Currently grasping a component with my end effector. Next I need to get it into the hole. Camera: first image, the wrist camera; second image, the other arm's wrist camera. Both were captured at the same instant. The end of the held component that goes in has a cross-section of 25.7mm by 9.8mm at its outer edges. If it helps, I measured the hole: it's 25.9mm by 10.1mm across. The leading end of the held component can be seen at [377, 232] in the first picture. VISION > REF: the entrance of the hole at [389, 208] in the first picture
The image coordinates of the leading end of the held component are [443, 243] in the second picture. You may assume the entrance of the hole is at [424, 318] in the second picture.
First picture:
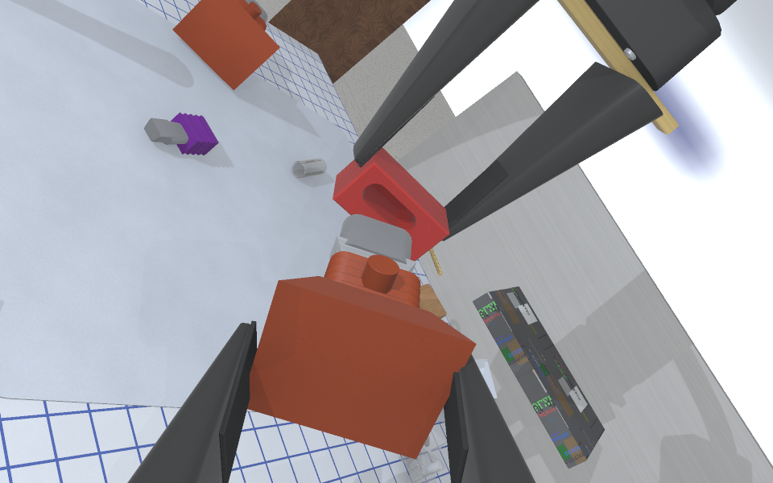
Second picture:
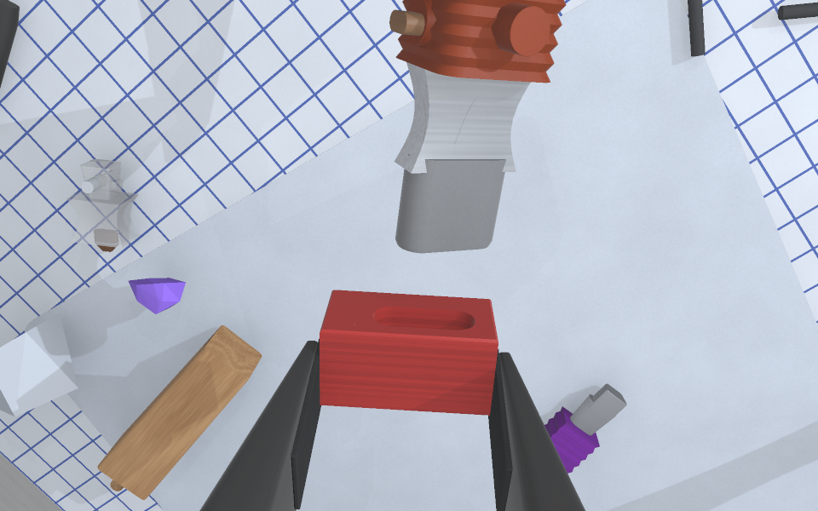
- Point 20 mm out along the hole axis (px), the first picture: [389, 235]
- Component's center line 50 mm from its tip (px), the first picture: [363, 312]
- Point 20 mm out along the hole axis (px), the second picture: [429, 244]
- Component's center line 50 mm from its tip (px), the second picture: [477, 29]
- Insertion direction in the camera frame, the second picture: [-0.05, 0.91, 0.40]
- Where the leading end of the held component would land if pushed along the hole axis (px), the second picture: [438, 313]
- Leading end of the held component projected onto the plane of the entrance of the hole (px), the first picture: [378, 206]

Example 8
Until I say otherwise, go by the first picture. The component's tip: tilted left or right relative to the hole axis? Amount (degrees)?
Right, 4 deg

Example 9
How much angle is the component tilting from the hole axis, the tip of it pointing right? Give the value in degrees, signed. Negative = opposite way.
4

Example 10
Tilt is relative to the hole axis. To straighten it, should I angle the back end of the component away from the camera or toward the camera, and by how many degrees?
Away from the camera, 2 degrees

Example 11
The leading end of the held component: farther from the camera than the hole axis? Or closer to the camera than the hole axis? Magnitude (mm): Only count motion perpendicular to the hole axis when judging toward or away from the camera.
Closer, 0.8 mm

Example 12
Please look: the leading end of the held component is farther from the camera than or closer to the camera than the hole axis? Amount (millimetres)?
Closer, 0.8 mm

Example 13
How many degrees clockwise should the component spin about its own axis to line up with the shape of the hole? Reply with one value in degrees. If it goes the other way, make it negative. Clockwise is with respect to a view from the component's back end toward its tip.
28

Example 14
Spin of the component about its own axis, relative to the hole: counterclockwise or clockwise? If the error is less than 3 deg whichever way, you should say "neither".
Counterclockwise

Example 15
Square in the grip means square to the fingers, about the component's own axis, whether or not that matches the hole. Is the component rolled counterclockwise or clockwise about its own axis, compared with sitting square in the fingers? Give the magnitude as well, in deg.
Clockwise, 14 deg

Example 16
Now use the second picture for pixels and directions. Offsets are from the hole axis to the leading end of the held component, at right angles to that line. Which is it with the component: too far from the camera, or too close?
Too far from the camera, 2.7 mm.

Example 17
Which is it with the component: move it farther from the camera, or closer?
Move it closer to the camera, 2.7 mm.
